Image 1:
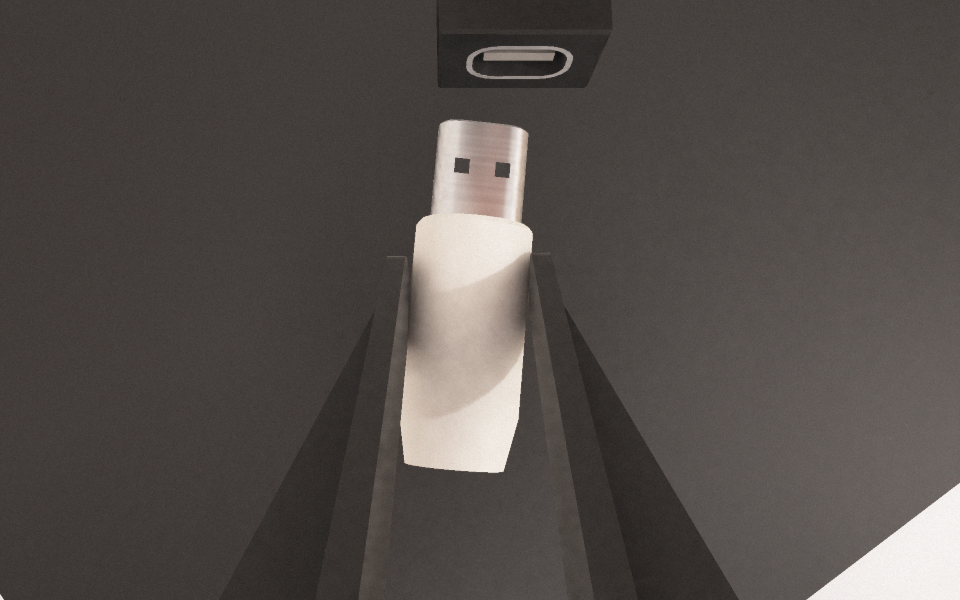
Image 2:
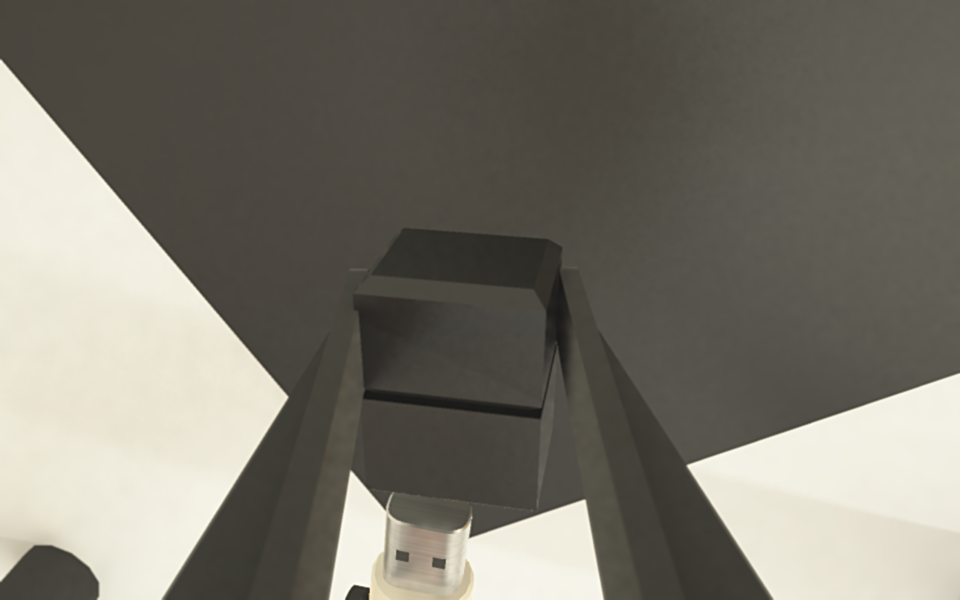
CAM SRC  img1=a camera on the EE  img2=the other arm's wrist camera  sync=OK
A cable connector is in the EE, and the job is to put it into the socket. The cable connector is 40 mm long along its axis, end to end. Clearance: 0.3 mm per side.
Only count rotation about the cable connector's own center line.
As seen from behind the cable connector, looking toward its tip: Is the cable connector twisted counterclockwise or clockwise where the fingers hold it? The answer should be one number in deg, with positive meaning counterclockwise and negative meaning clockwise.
-5

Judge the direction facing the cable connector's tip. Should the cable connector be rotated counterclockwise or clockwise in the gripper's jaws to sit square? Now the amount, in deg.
clockwise, 5°
